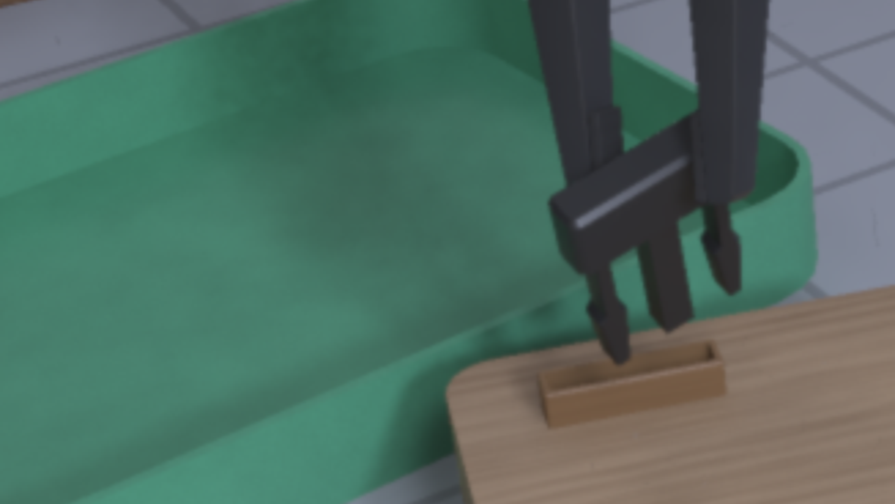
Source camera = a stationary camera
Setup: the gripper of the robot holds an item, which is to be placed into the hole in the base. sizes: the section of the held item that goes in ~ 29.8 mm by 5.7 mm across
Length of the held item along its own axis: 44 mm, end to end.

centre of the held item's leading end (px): (672, 317)
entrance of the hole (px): (630, 366)
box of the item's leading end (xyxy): [600, 269, 743, 367]
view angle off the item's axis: 36°
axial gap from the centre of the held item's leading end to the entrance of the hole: 14 mm
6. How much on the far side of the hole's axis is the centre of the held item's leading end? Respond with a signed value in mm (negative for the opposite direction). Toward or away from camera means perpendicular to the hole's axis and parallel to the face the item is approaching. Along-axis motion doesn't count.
-8
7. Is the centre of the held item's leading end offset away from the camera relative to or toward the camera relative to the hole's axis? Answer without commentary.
toward
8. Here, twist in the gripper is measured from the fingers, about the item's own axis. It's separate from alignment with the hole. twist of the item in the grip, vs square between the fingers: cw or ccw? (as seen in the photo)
cw
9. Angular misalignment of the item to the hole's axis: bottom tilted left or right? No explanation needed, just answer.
right
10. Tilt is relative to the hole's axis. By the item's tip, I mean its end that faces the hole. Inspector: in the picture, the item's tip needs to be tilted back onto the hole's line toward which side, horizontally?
Left
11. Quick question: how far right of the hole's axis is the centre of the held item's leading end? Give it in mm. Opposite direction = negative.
8
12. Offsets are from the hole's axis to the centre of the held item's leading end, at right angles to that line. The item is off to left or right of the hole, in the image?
Right
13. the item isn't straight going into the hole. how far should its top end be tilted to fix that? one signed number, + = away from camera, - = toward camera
+22°
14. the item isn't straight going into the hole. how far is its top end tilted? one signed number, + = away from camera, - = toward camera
-22°
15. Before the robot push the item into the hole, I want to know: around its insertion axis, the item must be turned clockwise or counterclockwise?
Clockwise
